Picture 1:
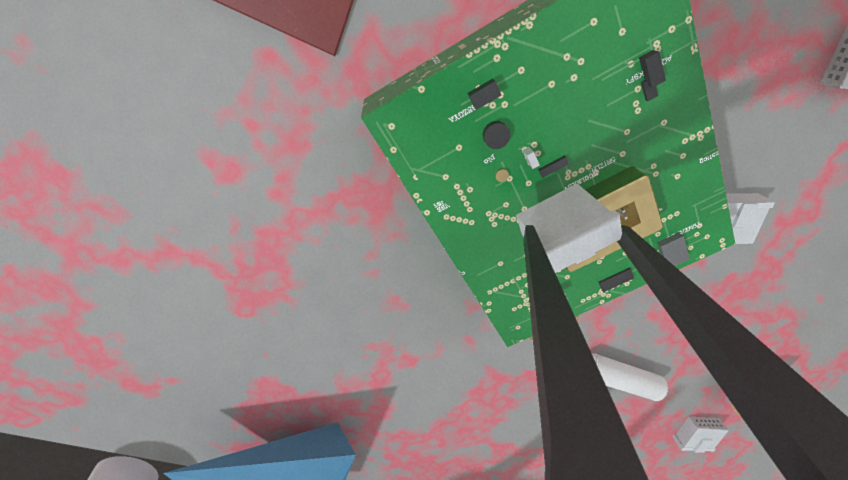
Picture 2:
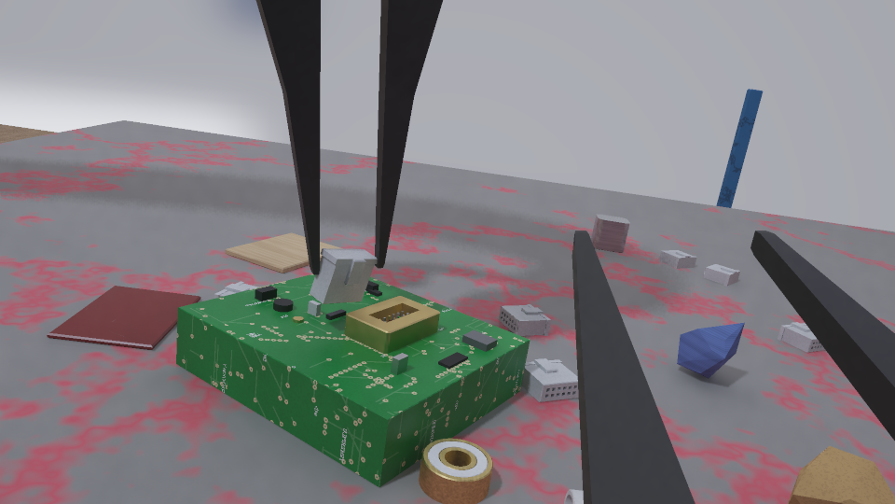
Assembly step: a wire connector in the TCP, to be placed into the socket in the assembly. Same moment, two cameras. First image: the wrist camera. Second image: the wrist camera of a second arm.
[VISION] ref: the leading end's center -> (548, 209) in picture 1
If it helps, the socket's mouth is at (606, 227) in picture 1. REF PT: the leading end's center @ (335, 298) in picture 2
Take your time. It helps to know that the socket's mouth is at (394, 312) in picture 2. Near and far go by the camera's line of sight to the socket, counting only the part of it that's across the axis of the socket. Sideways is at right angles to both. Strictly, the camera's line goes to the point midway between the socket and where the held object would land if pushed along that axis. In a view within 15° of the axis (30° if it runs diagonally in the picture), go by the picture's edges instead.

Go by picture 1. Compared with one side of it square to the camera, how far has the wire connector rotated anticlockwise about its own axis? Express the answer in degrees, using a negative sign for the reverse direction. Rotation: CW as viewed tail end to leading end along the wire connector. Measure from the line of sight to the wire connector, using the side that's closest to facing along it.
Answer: -21.8
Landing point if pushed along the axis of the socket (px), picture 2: (334, 305)
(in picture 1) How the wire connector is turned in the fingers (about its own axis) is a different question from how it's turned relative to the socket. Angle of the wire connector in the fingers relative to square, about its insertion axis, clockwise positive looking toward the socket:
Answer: -22.4°
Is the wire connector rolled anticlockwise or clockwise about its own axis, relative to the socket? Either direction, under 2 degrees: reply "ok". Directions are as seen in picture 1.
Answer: Clockwise
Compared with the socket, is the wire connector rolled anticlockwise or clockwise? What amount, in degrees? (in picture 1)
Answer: Clockwise, 5.5 degrees
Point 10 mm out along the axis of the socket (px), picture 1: (623, 245)
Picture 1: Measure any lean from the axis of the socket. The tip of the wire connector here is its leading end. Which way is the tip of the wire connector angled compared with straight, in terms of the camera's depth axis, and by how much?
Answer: Toward the camera, 11.2°
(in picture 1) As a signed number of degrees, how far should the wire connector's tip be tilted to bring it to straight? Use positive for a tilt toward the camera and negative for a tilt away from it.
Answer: -11.2°
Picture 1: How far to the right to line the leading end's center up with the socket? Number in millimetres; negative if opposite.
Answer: +9
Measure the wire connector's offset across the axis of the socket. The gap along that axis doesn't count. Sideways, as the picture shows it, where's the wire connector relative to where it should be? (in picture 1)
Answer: Too far left
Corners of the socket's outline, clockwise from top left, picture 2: (368, 314), (402, 303), (419, 310), (386, 322)
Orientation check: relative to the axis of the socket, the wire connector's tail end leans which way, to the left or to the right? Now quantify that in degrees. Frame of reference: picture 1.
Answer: Right, 5.0 degrees
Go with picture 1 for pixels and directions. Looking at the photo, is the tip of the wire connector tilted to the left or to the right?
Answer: To the left.
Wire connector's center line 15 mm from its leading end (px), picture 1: (579, 240)
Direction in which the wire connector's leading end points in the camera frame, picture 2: [-0.35, 0.90, 0.26]
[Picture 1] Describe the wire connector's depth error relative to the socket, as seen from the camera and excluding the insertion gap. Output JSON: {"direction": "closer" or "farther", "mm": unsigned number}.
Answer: {"direction": "closer", "mm": 19}
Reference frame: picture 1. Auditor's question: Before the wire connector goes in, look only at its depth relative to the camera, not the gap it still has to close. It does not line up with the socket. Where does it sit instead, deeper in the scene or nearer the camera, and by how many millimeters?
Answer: Nearer the camera, 19 mm
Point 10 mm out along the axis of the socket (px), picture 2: (398, 285)
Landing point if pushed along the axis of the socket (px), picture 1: (545, 204)
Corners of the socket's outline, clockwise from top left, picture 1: (571, 231), (634, 201), (641, 222), (580, 252)
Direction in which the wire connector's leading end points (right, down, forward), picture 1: [-0.28, -0.56, 0.78]
